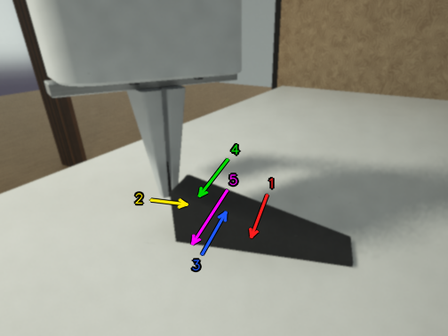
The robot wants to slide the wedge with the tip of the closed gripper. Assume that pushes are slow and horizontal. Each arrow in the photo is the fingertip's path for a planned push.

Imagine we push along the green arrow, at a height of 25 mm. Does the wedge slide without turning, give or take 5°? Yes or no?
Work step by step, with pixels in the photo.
The push goes from (227, 159) to (199, 195).
In the photo, it goes mostly down.
The center of mass is at (240, 222). Projected to the push's height, it's at (240, 200).
The push's line passes left of the center of mass.
Pushing down, left of the center of mass, turns it counterclockwise.
Answer: No
